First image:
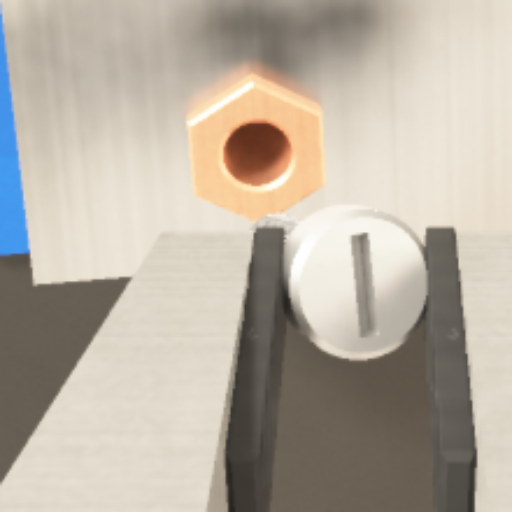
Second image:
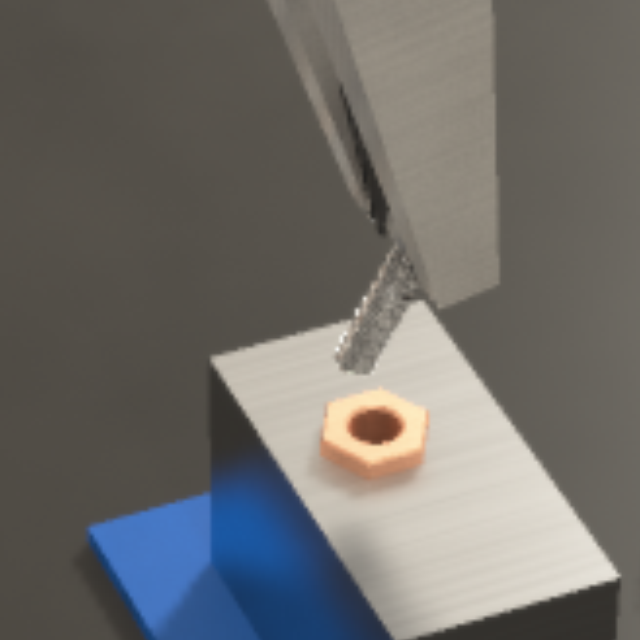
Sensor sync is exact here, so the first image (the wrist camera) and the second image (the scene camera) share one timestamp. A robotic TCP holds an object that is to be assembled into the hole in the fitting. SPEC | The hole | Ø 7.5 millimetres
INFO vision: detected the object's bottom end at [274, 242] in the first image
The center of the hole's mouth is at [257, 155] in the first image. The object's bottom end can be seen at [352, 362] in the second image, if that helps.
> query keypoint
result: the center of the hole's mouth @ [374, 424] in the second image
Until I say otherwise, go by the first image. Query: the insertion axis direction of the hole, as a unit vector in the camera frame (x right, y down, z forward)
[-0.12, -0.26, 0.96]

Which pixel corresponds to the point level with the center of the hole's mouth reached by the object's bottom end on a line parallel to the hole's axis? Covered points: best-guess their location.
[269, 190]

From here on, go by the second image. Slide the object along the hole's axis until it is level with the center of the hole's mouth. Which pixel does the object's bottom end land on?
[351, 436]

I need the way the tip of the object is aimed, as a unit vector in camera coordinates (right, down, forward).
[-0.36, 0.60, 0.71]

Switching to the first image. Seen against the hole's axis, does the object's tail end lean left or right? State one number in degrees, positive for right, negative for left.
+12

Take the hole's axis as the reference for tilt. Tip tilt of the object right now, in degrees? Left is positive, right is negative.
+12°

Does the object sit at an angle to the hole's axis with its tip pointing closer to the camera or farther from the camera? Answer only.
farther

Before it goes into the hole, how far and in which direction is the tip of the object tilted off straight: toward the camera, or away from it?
18° away from the camera

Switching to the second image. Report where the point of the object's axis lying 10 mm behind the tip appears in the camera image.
[380, 312]

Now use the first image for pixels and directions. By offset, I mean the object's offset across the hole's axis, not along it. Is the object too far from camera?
Yes

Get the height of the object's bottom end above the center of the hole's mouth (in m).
0.013

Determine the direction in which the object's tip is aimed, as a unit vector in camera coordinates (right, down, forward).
[-0.29, 0.06, 0.95]

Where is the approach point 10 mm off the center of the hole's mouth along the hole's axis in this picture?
[260, 191]

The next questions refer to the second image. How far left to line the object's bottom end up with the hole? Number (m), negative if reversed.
-0.003
